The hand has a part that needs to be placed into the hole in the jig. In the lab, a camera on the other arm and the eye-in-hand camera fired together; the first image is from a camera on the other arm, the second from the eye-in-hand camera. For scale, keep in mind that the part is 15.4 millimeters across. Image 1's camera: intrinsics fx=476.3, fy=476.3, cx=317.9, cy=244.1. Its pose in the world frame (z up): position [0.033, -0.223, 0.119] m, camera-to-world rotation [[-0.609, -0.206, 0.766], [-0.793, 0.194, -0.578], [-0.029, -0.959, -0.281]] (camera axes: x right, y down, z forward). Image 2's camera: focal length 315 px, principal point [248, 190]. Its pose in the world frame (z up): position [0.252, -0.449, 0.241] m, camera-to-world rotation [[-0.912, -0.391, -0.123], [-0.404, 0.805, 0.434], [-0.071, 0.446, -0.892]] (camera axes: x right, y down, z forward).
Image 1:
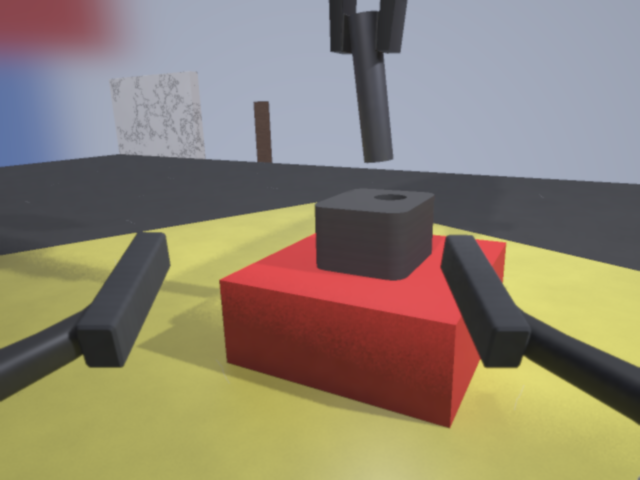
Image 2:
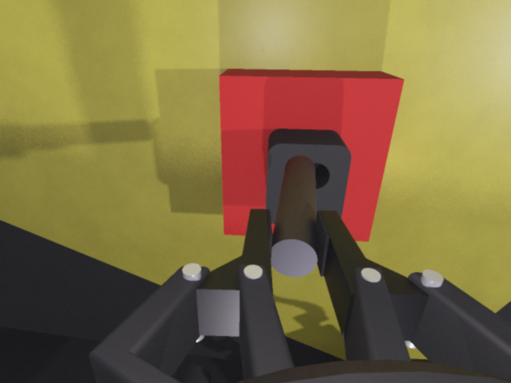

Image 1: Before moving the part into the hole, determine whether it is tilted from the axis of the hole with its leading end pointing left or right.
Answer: right

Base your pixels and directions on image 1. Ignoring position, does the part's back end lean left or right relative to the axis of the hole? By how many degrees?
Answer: left, 6 degrees

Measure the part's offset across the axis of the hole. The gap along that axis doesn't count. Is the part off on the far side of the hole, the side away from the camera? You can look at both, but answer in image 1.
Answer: Yes

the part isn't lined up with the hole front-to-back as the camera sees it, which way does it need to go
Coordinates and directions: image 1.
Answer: forward, toward the camera

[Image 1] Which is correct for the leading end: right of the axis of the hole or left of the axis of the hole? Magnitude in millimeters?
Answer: left, 6.1 mm

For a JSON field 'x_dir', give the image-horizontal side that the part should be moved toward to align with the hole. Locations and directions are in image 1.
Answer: right
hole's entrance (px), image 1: [390, 197]
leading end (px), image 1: [378, 160]
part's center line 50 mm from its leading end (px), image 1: [368, 58]
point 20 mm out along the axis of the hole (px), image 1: [390, 156]
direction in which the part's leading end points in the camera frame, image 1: [0.14, 0.96, 0.26]
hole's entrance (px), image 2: [315, 176]
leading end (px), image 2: [300, 169]
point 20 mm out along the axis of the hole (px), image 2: [319, 192]
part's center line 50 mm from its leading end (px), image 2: [295, 223]
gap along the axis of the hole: 16.5 mm
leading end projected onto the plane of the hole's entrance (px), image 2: [297, 158]
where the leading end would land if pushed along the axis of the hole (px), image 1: [378, 192]
